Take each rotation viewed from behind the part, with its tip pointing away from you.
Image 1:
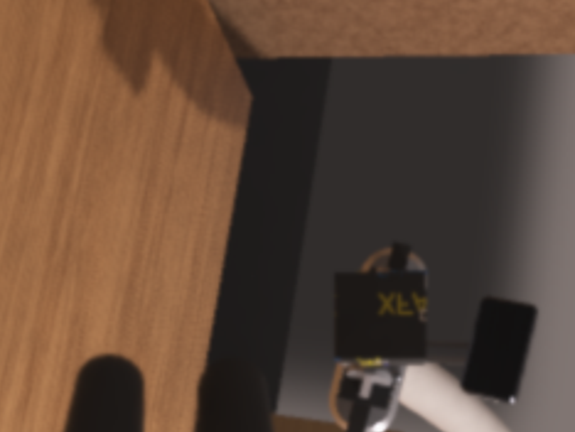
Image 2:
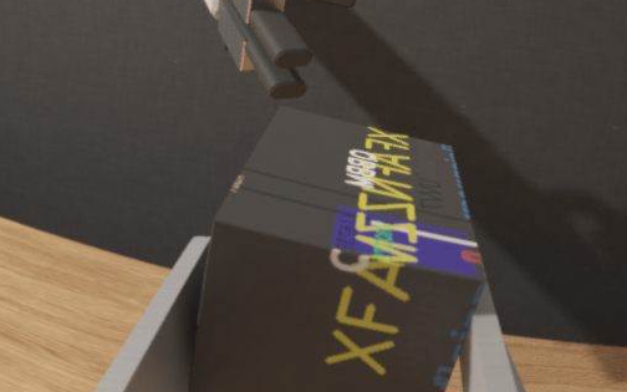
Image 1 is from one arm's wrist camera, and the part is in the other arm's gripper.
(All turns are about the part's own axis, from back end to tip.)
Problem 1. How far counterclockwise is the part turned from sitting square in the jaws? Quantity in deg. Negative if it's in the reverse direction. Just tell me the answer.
-14
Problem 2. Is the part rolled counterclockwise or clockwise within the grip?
clockwise
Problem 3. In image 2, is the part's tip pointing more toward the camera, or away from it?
away
